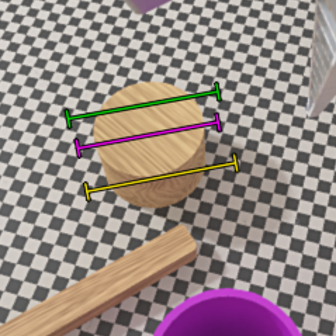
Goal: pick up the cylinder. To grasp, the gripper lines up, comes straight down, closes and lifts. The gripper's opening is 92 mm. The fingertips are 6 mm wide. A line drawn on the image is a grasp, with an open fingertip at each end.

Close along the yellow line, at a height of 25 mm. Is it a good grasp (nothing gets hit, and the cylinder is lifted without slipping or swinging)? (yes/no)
no
